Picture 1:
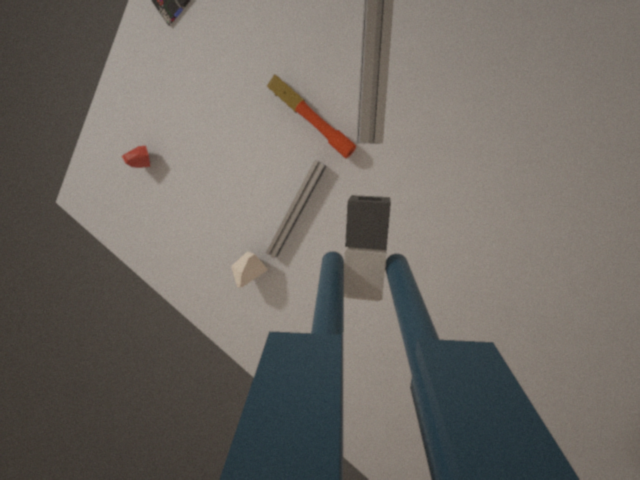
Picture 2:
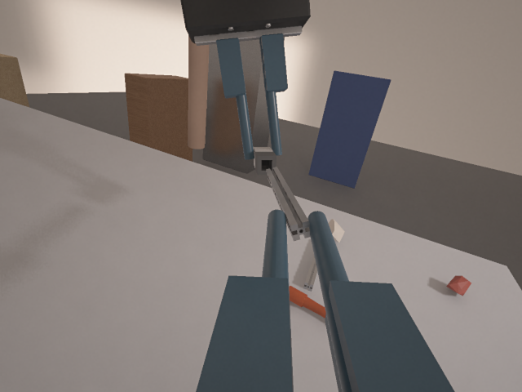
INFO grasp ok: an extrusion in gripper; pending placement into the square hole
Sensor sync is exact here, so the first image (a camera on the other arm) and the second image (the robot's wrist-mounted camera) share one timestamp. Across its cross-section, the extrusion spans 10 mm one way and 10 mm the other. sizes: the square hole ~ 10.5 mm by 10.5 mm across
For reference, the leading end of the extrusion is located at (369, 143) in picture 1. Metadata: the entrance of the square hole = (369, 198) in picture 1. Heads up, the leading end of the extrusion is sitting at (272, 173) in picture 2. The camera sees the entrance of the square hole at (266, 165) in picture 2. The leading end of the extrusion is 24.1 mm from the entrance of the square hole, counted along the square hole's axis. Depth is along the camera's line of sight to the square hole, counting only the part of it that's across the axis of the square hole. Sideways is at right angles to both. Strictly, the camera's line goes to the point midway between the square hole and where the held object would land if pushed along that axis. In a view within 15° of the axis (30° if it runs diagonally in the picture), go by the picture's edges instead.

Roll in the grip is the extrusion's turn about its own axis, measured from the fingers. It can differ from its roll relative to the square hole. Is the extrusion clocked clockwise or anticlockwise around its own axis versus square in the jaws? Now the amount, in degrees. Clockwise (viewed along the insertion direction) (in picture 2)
anticlockwise, 13°
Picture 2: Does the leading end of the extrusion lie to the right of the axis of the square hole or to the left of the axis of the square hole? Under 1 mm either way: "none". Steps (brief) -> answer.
Leading end at (272, 173), square hole at (266, 165)
Gap along the axis ≈ 24.1 mm
Pushed straight in, it lands at (268, 166)
Its miss has a component of 1.4 px to the right
Scale that way ≈ 1.03 px/mm
Offset = 1.4 / 1.03 = 1.4 mm
Answer: right
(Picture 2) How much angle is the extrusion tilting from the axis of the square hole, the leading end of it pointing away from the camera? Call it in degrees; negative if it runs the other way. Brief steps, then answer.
If it were straight, the extrusion would be seen about 18° from end-on
It's seen about 20° from end-on
Its rear end leans 20 - 18 = 2° further from the camera, so its leading end points nearer to the camera
Answer: -2
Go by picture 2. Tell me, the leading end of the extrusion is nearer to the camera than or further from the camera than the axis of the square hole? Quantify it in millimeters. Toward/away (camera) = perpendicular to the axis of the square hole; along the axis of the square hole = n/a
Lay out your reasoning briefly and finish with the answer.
Picture 2: leading end at (272, 173), square hole at (266, 165)
Picture 1: leading end at (369, 143), square hole at (369, 198)
Let g be the gap along the axis, d the offset away from picture 2's camera, and s the offset to the right in picture 2
s ≈ 1.3 mm
In picture 2 it looks 8.6 mm out along the axis: 0.28 g + 0.96 d - 0.01 s = 8.6
In picture 1 it looks 24.0 mm out along the axis: 0.99 g + 0.13 d - 0.06 s = 24.0
Solving: g = 24.1 mm, d = 2.0 mm
Answer: further, 2.0 mm
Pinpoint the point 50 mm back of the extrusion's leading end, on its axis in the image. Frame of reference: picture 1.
(377, 12)
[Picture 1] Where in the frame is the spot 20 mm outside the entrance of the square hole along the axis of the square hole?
(373, 153)
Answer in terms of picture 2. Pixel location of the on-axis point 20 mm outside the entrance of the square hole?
(269, 170)
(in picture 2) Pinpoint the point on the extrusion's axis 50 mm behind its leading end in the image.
(283, 194)
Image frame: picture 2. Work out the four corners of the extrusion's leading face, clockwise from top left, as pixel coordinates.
(265, 169), (276, 166), (279, 177), (268, 179)
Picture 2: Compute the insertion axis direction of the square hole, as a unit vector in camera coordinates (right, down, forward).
[-0.11, -0.37, 0.92]
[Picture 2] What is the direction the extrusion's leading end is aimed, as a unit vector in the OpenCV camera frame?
[-0.12, -0.39, 0.91]
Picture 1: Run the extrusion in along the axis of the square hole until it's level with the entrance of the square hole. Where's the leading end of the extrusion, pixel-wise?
(365, 198)
